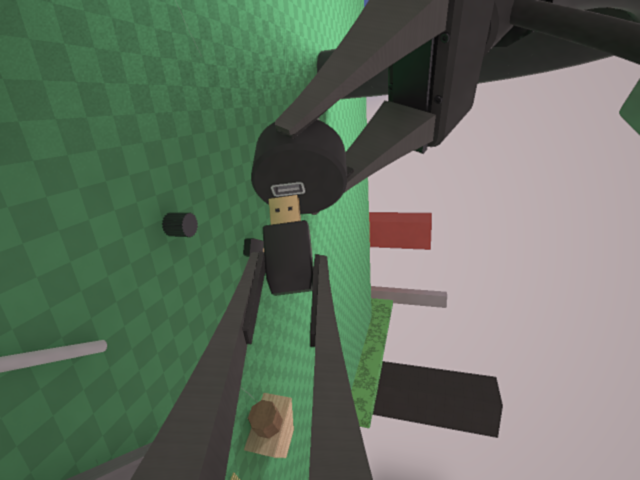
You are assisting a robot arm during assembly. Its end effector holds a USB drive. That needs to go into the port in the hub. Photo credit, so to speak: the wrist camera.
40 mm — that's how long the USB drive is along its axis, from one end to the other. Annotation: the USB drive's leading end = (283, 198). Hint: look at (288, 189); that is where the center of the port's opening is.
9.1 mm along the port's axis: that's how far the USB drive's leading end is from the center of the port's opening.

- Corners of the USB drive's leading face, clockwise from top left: (268, 198), (296, 194), (298, 198), (270, 202)
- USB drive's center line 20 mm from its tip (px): (287, 244)
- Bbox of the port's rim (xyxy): [272, 183, 303, 195]
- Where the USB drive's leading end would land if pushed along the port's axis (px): (285, 183)
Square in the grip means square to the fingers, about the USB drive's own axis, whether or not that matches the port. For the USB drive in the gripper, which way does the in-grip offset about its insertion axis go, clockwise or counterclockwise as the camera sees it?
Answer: counterclockwise
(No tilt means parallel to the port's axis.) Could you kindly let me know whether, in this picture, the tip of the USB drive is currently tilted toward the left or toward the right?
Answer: The tip is tilted toward the left.
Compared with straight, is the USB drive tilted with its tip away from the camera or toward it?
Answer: It's tilted with its tip toward the camera.
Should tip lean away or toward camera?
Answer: away
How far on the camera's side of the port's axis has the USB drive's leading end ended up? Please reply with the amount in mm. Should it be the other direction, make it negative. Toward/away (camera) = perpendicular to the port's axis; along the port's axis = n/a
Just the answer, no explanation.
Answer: 3.6
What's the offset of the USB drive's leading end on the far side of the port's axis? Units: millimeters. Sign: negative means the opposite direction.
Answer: -3.6
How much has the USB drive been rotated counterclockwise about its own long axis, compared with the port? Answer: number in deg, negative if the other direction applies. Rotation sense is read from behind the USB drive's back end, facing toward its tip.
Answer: -3
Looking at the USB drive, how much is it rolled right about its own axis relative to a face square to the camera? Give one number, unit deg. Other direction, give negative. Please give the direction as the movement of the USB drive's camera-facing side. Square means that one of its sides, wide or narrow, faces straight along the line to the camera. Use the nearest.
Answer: -9
